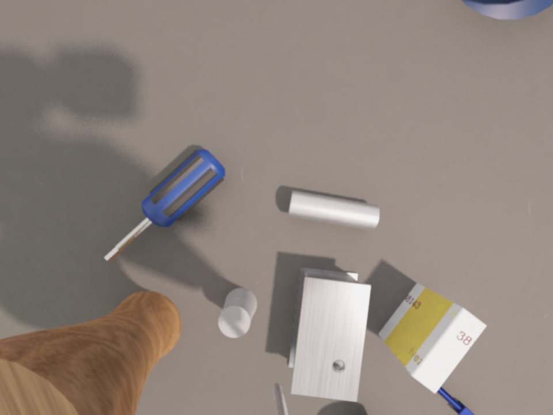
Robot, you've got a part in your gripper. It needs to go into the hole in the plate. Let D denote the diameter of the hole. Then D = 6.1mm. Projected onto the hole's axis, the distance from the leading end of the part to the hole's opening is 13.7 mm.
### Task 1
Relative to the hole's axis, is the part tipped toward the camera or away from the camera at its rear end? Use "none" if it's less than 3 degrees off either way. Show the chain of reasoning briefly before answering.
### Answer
If it were straight, the part would be seen about 33° from end-on
It's seen about 21° from end-on
Its rear end leans 33 - 21 = 12° toward the camera, so its leading end points away from the camera
So: toward
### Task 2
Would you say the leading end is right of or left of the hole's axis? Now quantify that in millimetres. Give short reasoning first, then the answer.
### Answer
Leading end at [276, 383], hole at [338, 366]
Gap along the axis ≈ 13.7 mm
Pushed straight in, it lands at [276, 367]
Its miss has a component of 61.7 px left
Scale that way ≈ 1.75 px/mm
Offset = 61.7 / 1.75 = 35.3 mm
So: left, 35.3 mm
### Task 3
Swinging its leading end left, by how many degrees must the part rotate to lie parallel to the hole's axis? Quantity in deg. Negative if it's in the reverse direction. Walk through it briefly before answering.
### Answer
Leading end at [276, 383]
20 mm back along its center line: [280, 401]
If it were straight, that would be at [275, 412]
The difference has a component of 5.9 px right
At about 2.23 px/mm, that's 5.9 / 2.23 = 2.6 mm
Its rear end leans asin(2.6 / 20) = 7° that way, so its leading end points left
So: -7
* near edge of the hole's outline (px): [337, 361]
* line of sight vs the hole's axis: 32 degrees
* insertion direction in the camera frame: [0.00, 0.00, 1.00]
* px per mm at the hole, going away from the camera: 1.8
